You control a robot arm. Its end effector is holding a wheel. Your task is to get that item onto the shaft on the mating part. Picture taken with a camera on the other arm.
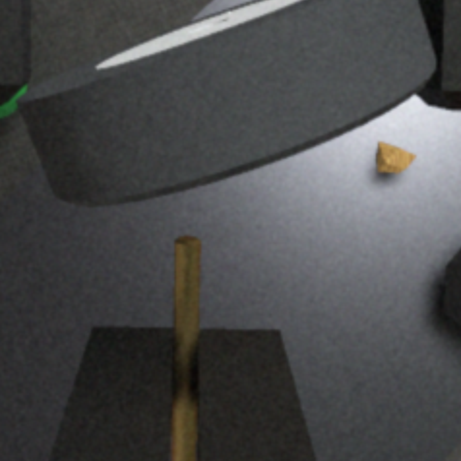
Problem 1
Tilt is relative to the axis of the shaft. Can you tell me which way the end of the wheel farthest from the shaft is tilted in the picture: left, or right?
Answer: Left
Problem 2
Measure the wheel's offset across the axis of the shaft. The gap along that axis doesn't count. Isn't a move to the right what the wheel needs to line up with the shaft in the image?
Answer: No
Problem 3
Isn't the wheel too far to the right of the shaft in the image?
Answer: Yes
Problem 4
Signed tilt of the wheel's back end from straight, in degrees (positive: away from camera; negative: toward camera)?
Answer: -3°
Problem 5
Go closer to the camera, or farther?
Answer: Farther.
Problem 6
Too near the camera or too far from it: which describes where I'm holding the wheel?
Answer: Too near the camera.
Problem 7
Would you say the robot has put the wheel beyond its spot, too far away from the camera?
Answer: No
